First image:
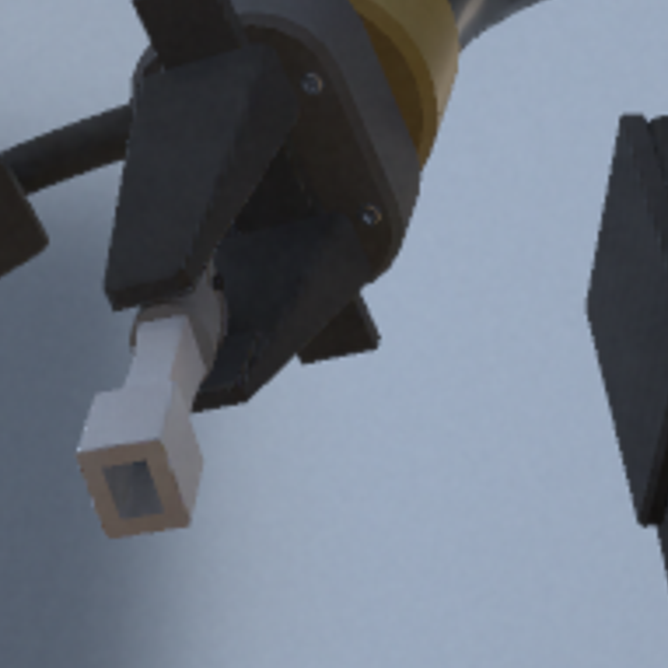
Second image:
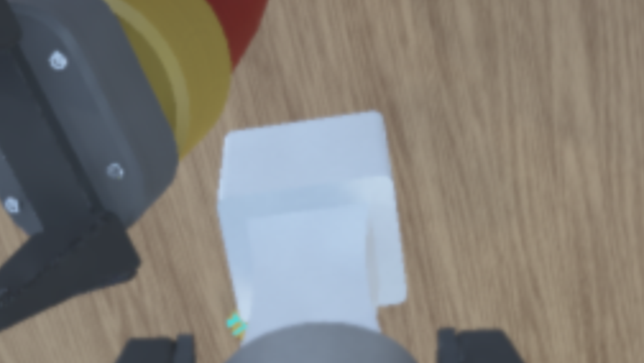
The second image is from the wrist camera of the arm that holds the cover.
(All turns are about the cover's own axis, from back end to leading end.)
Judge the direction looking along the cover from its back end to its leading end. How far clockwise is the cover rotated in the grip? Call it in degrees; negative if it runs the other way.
-7
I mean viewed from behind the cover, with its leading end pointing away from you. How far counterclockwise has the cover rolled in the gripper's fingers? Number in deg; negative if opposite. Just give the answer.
+7
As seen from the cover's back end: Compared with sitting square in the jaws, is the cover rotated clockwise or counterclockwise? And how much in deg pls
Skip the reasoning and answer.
7 degrees counterclockwise
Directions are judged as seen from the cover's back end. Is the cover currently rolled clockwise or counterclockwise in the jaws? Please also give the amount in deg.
7 degrees counterclockwise
